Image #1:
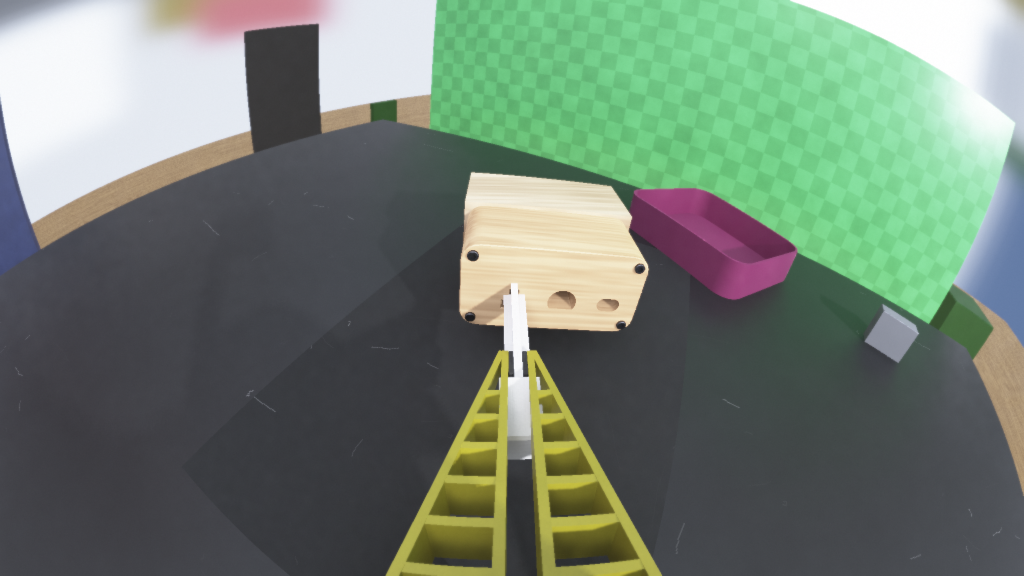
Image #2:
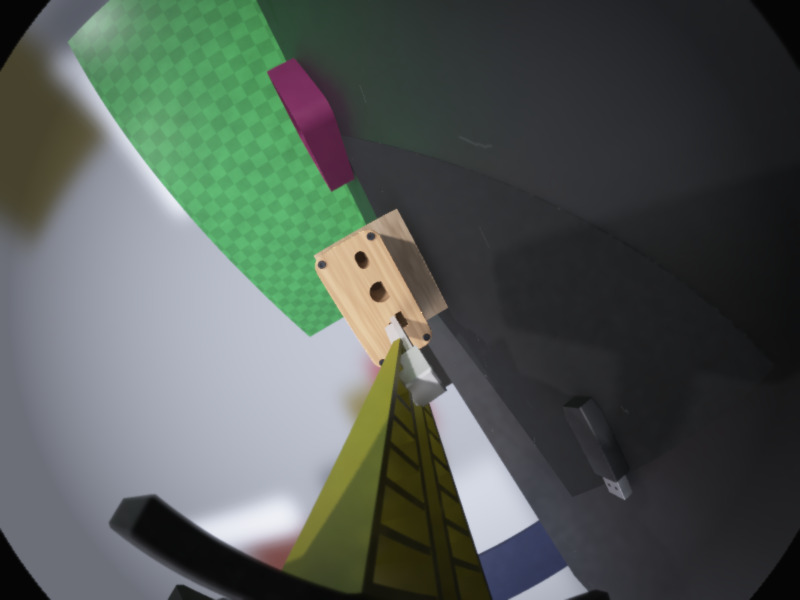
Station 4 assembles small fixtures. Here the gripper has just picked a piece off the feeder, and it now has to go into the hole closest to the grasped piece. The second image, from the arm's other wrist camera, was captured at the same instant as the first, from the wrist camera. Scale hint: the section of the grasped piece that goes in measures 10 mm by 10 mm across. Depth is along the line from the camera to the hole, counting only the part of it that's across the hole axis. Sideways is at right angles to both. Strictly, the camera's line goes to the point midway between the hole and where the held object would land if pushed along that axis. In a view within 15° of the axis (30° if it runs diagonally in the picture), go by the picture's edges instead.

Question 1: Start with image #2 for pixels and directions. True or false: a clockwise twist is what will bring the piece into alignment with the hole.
True
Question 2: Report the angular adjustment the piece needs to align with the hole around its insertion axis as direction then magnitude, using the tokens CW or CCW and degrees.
CW 6
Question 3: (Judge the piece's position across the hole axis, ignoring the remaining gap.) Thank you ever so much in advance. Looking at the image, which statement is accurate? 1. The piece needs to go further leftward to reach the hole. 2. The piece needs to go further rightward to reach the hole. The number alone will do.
2
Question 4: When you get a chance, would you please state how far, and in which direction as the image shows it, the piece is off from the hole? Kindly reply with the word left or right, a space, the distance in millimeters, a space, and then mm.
left 4.5 mm
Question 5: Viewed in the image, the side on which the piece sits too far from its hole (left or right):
Left
